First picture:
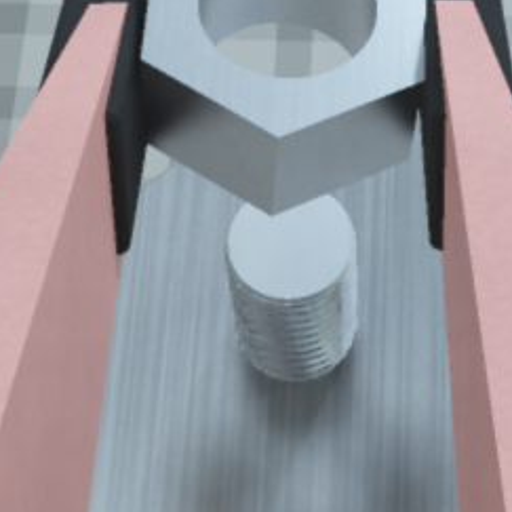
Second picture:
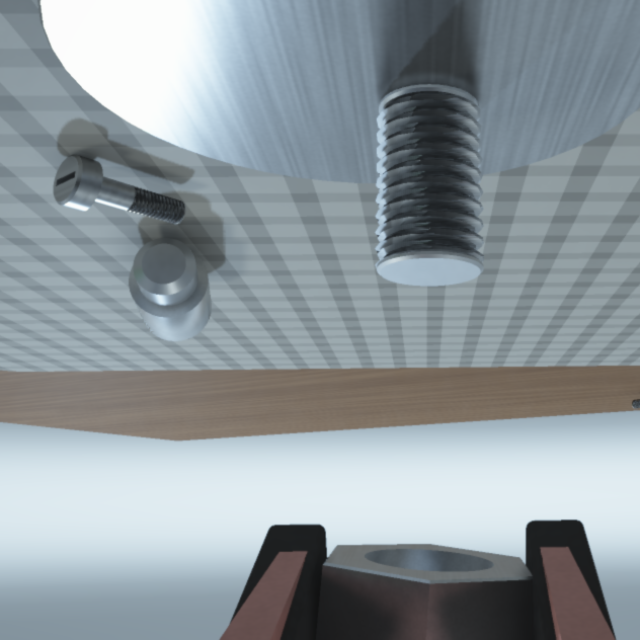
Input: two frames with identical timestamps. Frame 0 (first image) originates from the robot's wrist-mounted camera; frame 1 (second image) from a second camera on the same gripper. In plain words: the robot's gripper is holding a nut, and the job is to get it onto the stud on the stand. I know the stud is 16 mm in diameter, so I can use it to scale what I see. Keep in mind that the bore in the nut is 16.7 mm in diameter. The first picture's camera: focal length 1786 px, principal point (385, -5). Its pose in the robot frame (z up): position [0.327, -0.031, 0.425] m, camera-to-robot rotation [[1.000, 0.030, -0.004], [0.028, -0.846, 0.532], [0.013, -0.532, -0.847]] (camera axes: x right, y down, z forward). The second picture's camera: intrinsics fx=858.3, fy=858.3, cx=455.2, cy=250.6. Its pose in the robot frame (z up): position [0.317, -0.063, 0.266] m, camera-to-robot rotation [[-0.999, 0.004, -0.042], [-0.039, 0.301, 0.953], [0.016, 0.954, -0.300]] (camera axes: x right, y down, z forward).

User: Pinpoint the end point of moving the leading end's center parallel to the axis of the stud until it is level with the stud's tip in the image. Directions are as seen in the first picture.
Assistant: (292, 250)
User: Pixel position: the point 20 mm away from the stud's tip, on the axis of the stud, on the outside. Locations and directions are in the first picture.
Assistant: (283, 164)
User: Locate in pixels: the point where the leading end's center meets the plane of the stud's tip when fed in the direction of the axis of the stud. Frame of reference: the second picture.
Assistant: (427, 270)
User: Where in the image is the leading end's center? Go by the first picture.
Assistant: (280, 89)
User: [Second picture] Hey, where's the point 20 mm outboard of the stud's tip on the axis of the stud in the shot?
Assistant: (431, 413)
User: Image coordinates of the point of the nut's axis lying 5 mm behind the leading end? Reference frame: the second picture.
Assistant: (426, 600)
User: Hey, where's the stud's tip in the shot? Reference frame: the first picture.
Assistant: (289, 241)
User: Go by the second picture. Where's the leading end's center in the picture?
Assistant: (429, 559)
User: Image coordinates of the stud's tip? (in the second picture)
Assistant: (430, 272)
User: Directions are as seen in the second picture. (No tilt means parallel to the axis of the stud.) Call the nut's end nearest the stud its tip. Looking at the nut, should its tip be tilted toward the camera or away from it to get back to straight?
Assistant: away
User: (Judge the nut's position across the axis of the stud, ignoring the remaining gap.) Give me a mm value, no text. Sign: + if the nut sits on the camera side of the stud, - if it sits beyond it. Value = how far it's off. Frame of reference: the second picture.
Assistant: 1.2
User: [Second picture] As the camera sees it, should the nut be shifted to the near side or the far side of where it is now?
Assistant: the far side
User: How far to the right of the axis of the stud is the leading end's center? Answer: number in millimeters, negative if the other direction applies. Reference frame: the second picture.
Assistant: -0.4
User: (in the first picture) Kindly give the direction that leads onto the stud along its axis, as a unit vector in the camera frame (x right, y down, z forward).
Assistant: [-0.01, 0.53, 0.85]
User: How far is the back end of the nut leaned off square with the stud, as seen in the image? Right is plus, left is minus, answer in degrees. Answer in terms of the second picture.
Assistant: -5°
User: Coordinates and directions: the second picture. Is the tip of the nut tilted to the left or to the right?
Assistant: The tip is tilted to the right.
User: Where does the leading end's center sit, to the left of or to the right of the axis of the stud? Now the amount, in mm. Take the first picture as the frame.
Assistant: Right, 0.3 mm
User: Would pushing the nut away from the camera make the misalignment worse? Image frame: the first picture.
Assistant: No
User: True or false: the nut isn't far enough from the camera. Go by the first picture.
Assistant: True
